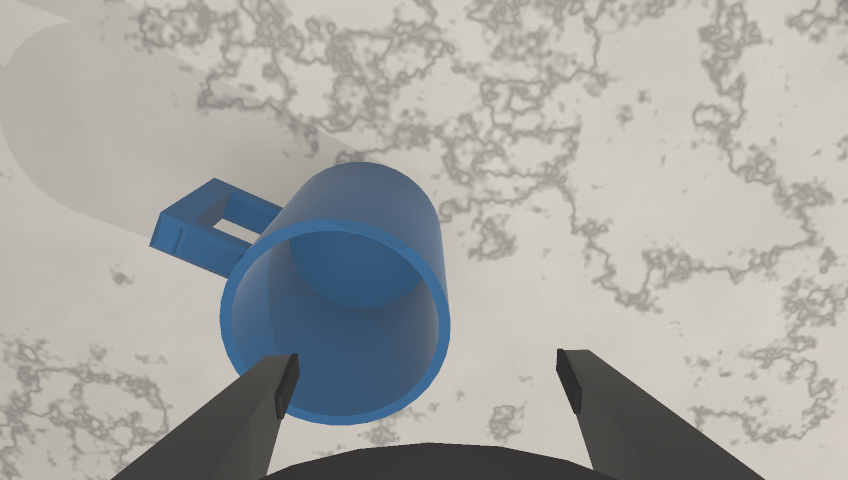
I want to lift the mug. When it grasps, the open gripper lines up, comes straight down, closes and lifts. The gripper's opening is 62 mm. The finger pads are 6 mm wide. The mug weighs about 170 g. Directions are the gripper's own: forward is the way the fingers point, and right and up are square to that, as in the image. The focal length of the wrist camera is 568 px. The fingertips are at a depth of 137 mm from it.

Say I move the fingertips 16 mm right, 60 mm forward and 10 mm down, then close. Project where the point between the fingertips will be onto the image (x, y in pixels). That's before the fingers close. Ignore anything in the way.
[473, 292]

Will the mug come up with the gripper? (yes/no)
yes

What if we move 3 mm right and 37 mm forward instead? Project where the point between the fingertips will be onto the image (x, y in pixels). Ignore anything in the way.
[435, 296]

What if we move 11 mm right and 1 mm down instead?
[471, 363]

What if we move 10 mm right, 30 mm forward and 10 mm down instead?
[461, 338]

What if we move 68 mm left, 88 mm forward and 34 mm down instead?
[260, 322]
